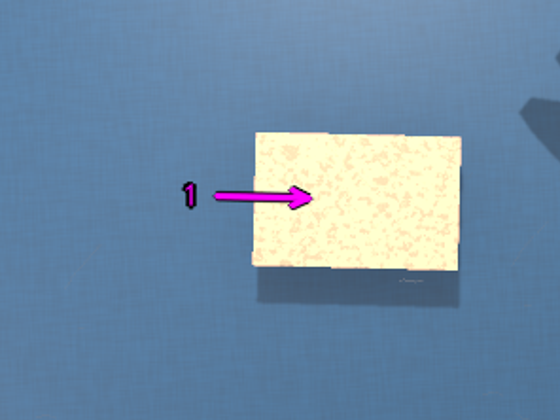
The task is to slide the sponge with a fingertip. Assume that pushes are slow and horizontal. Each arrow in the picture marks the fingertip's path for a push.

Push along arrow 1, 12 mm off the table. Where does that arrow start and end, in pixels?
From (217, 195) to (307, 198)

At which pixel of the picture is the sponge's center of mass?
(357, 199)

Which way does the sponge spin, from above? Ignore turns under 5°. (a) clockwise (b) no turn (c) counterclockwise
b
